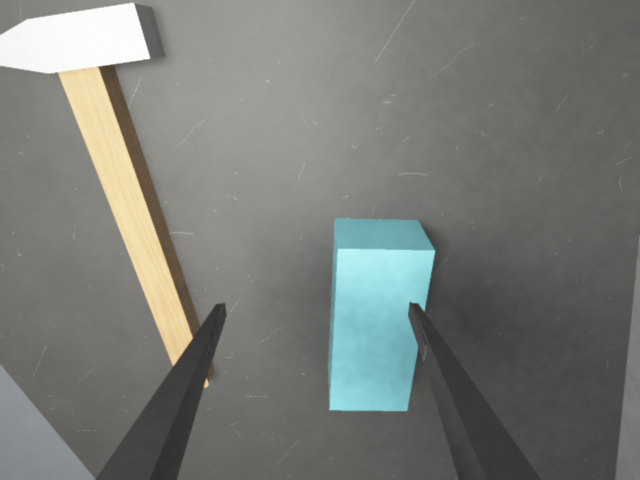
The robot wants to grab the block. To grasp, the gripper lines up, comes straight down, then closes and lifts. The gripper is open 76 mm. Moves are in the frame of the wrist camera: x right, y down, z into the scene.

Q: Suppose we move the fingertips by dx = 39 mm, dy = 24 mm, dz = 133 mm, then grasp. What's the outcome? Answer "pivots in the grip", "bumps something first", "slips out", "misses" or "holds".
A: holds

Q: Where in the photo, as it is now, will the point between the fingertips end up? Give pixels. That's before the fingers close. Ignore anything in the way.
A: [370, 310]

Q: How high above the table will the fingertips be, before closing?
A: 14 mm

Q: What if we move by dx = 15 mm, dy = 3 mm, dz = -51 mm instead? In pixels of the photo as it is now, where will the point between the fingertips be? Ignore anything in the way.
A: [367, 349]

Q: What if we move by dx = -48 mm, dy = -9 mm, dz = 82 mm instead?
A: [241, 271]

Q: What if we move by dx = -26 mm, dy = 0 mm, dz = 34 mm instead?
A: [266, 297]

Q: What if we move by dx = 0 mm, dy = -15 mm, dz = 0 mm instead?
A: [317, 273]

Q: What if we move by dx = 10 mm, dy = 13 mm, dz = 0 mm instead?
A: [342, 339]

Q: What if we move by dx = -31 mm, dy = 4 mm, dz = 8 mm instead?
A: [247, 314]

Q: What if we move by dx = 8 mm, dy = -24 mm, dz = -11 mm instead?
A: [338, 253]

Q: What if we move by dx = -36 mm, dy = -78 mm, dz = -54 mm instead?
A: [188, 65]
